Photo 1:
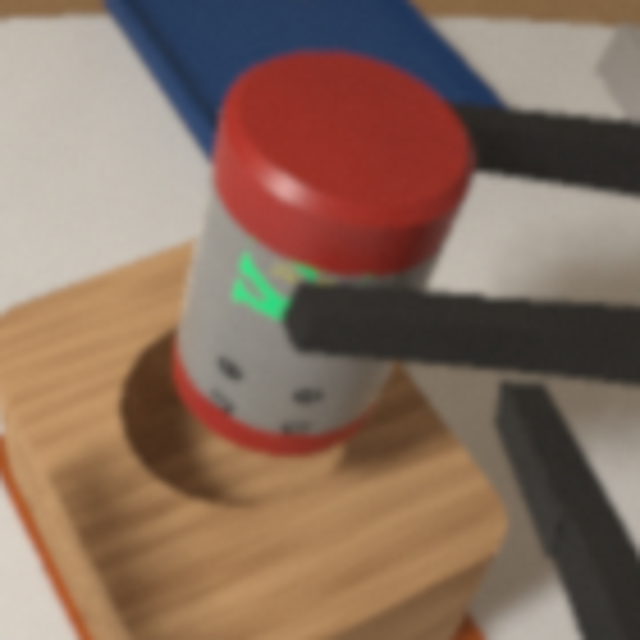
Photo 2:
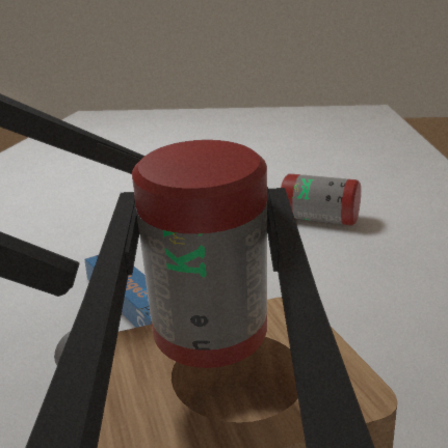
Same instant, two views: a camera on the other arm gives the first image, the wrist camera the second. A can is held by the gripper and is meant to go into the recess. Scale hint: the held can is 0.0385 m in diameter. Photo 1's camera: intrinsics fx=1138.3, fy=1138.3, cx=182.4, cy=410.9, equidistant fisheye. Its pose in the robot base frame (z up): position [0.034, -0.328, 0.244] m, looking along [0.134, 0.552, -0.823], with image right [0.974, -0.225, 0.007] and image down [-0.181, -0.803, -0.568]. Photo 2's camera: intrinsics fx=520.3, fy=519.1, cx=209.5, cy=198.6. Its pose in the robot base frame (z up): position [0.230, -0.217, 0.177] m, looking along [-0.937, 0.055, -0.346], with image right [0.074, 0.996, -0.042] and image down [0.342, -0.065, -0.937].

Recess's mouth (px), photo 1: (236,405)
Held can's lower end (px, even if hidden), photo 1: (273,376)
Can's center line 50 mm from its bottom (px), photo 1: (335,182)
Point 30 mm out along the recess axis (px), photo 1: (244,311)
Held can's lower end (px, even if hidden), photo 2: (210,330)
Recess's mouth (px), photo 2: (238,372)
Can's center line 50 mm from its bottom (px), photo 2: (201,199)
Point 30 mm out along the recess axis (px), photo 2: (235,300)
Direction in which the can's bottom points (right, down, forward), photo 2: [0.05, 0.89, 0.46]
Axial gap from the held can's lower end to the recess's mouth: 21.4 mm
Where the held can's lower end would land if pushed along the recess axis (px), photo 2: (212,381)
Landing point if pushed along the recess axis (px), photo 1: (265,439)

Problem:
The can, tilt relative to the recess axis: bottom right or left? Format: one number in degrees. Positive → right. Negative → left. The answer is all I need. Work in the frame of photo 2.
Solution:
1

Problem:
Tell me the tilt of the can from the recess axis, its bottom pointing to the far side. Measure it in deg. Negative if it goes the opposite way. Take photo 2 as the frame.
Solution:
7

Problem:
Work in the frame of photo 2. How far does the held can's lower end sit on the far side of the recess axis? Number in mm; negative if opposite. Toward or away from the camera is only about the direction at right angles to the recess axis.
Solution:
-4.3

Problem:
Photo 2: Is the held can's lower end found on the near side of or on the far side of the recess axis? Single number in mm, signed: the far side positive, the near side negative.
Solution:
-4.3
